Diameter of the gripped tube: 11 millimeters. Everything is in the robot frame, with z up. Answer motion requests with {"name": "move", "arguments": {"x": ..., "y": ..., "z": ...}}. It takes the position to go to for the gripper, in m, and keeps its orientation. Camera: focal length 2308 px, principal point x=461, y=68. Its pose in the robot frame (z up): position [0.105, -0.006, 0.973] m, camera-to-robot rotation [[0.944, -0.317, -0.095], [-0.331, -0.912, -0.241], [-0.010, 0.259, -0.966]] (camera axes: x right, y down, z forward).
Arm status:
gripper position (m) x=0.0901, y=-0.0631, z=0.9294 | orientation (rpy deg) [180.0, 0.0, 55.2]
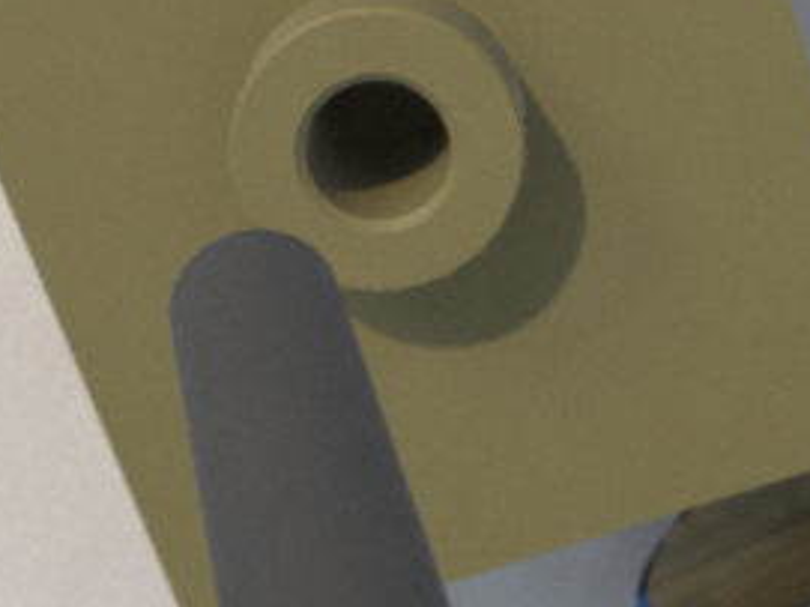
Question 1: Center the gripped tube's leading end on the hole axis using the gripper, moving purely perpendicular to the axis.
{"name": "move", "arguments": {"x": 0.0955, "y": -0.0662, "z": 0.9294}}
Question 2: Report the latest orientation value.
[180.0, 0.0, 55.2]
